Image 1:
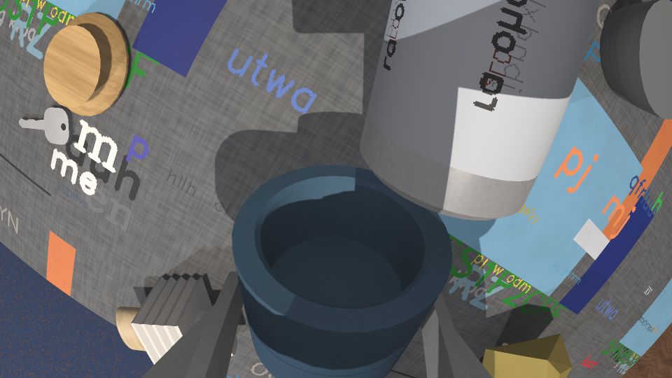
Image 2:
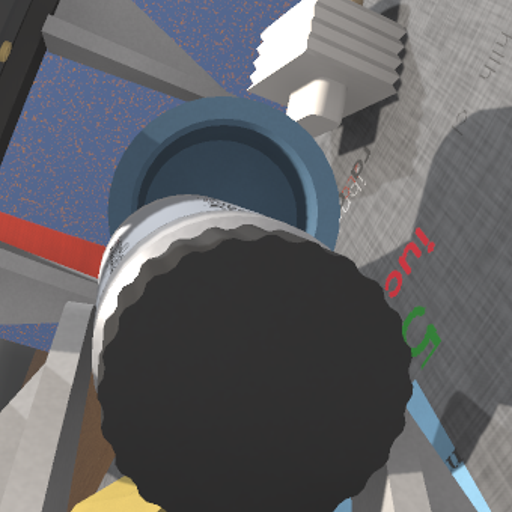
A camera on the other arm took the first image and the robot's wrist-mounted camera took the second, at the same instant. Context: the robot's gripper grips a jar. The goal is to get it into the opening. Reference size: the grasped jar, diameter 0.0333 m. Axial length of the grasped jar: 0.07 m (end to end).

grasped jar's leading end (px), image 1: (441, 174)
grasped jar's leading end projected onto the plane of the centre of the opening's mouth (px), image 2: (187, 277)
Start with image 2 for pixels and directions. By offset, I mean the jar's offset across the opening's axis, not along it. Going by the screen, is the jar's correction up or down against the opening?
The correction is up on the screen.
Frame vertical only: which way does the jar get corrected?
Toward the top
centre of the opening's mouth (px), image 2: (224, 211)
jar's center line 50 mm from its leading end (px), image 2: (228, 345)
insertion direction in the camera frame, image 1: [-0.10, 0.77, 0.63]
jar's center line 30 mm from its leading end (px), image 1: (490, 20)
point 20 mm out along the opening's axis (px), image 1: (356, 159)
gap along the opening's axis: 21 mm
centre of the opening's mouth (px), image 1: (344, 230)
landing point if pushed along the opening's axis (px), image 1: (415, 245)
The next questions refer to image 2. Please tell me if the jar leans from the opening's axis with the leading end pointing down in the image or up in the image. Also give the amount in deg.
up, 7°
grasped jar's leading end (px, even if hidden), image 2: (186, 281)
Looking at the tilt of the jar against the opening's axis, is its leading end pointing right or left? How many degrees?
left, 6°
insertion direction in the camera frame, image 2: [-0.07, 0.16, 0.99]
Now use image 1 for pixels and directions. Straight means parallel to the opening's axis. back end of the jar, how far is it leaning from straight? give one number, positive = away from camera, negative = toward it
+9°
